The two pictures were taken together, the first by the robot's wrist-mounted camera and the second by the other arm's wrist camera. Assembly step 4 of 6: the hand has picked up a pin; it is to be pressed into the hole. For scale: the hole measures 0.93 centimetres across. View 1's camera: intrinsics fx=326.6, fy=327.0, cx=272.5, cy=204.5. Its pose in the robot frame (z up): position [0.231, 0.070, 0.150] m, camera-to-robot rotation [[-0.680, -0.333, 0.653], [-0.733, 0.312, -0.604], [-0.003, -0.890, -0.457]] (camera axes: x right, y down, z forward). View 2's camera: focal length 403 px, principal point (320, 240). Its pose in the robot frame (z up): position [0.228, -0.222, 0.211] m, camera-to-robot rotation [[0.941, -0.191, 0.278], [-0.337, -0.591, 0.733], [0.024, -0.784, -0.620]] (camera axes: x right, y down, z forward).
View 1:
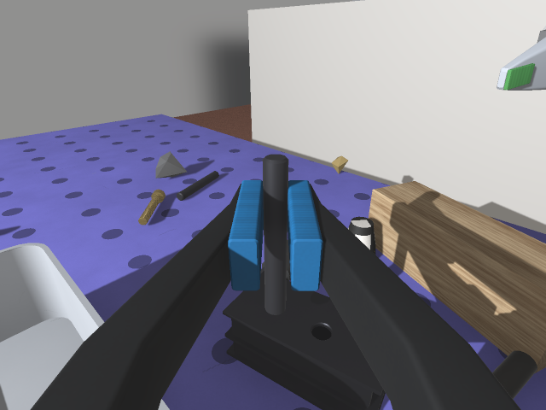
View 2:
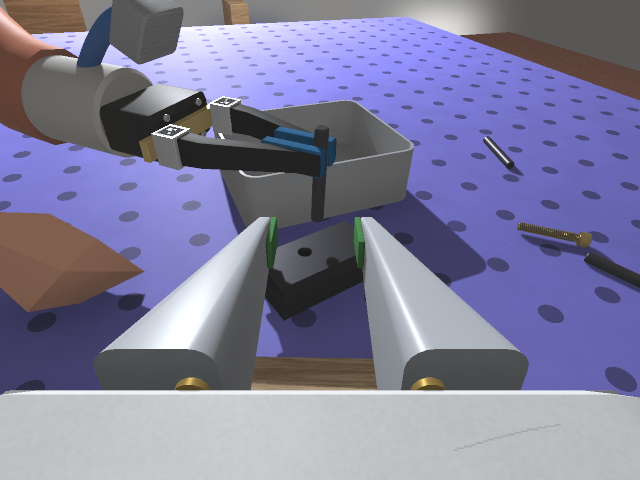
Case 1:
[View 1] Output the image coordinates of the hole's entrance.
(321, 331)
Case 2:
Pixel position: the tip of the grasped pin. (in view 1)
(275, 309)
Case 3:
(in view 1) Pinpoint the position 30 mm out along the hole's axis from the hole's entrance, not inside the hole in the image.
(326, 279)
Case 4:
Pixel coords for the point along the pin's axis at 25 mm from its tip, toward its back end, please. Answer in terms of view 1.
(275, 261)
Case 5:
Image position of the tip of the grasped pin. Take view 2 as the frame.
(317, 219)
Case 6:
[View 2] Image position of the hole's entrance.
(304, 251)
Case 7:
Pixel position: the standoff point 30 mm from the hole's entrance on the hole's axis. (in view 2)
(305, 216)
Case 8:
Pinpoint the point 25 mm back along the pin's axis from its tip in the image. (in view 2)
(318, 189)
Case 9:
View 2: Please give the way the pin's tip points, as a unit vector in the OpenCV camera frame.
[-0.05, 0.78, 0.63]
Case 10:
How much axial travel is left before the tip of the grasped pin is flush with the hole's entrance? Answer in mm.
13.9 mm
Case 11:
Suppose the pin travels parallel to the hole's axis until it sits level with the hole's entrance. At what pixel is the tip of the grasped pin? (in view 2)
(316, 234)
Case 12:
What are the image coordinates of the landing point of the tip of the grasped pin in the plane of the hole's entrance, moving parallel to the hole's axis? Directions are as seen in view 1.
(275, 331)
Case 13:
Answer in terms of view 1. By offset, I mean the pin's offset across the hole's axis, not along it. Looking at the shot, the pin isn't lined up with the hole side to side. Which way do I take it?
Right
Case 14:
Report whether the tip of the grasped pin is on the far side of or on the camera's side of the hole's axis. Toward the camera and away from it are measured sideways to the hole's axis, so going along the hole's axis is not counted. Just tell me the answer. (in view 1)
Camera's side
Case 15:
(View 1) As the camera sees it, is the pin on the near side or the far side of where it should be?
the near side
